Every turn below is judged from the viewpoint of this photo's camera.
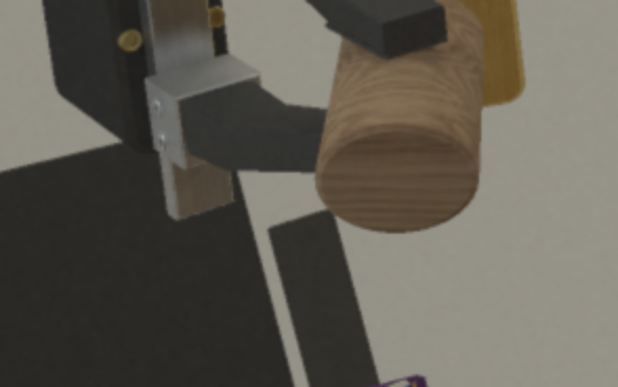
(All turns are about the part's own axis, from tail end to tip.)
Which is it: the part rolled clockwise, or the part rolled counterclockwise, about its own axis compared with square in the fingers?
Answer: clockwise
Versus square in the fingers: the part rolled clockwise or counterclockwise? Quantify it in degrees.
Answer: clockwise, 7°
